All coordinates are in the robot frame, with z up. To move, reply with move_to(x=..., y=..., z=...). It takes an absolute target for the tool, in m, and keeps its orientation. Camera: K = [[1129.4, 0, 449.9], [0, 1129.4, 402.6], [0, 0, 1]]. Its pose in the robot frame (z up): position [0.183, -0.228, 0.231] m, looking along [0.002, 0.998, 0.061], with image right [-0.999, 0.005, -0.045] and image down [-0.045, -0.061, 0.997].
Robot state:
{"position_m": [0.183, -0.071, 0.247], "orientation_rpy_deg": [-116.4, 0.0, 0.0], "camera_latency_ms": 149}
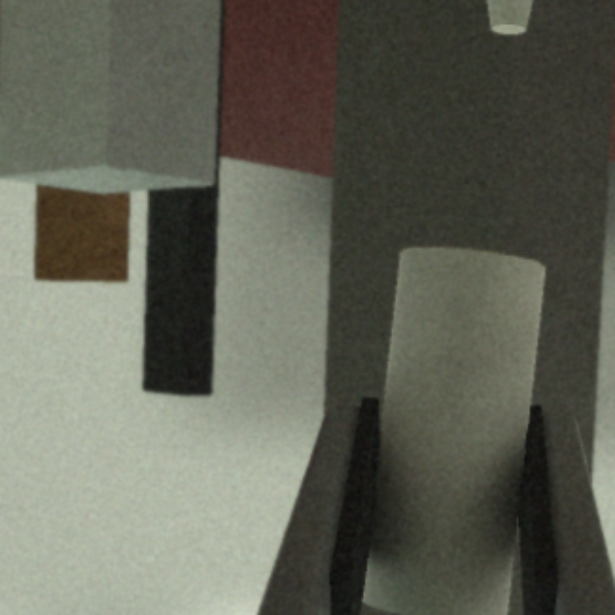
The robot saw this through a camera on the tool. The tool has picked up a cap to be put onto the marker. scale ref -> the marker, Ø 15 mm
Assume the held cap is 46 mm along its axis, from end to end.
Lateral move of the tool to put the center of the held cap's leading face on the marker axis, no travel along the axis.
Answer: move_to(x=0.180, y=-0.073, z=0.247)
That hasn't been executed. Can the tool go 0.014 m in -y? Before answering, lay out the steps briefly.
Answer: Now at [0.183, -0.071, 0.247]
Move by [0.000, -0.014, 0.000]
x: 0.183 + 0.000 = 0.183
y: -0.071 - 0.014 = -0.085
z: 0.247 + 0.000 = 0.247
So: move_to(x=0.183, y=-0.085, z=0.247)
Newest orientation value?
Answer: [-116.4, 0.0, 0.0]
